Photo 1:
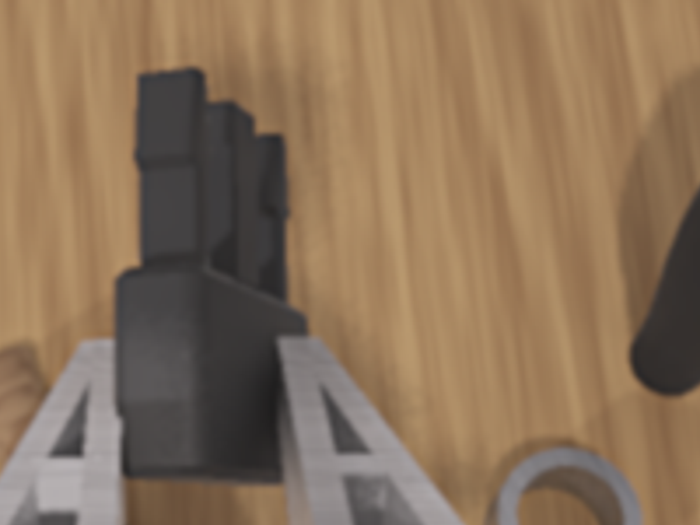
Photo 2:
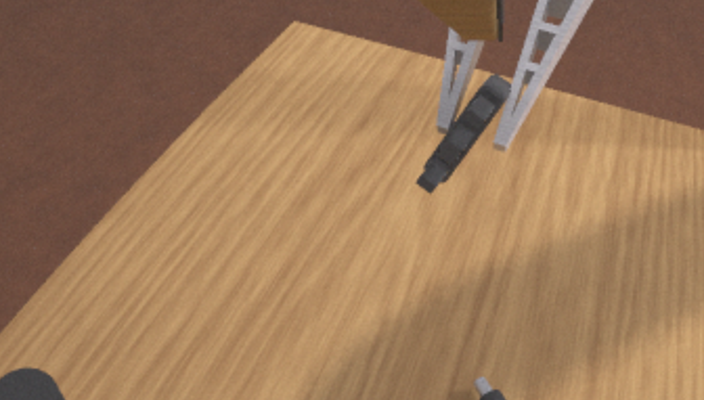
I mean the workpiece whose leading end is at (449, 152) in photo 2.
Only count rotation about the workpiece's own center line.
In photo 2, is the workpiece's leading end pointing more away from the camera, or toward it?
Toward

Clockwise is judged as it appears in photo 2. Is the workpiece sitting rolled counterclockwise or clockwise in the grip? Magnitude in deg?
Clockwise, 21°
